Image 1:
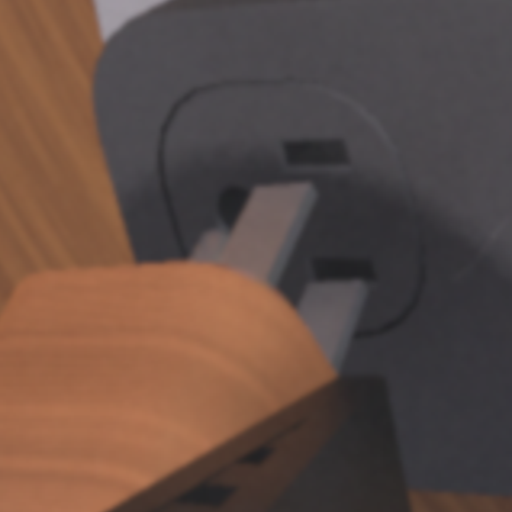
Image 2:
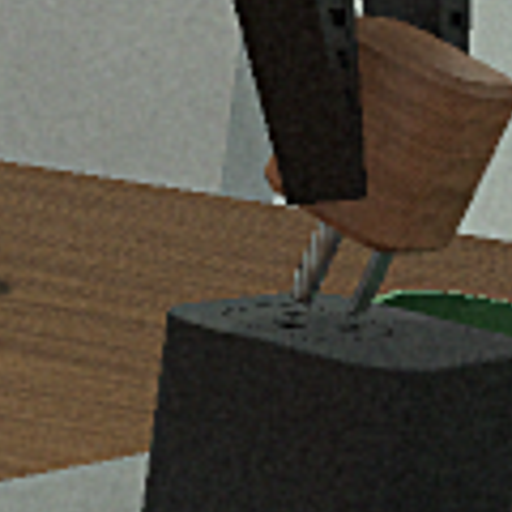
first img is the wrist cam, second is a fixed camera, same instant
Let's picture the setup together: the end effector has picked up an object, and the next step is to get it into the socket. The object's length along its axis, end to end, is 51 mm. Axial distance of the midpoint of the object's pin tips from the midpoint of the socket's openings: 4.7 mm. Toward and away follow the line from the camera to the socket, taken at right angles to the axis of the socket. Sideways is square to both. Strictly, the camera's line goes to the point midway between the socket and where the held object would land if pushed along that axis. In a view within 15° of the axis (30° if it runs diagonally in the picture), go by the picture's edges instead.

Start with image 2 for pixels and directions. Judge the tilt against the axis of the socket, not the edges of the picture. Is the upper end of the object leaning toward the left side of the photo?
No
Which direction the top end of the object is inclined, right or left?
It is inclined to the right.
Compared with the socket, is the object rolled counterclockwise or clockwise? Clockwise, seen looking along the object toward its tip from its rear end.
counterclockwise
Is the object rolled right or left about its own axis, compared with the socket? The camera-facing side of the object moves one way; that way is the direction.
right
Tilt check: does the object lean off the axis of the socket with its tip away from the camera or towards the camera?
away
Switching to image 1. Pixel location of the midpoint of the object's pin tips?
(270,241)
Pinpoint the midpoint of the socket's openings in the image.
(284,214)
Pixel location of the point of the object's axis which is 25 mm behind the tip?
(178,452)
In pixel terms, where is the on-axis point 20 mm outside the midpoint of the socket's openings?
(181,317)
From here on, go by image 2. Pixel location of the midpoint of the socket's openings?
(308,322)
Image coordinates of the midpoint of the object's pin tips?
(316,298)
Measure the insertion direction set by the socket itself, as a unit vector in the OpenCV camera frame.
[-0.12, 0.98, 0.17]
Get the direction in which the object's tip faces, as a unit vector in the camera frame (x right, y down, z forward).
[-0.38, 0.88, 0.30]
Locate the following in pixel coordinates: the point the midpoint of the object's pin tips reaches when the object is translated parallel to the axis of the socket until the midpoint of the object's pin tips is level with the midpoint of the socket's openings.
(312,323)
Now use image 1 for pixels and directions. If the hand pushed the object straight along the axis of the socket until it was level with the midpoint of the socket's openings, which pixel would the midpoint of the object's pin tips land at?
(292,219)
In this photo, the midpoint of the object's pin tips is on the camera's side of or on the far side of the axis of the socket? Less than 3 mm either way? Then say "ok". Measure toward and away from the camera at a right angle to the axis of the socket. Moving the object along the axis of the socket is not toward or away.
ok
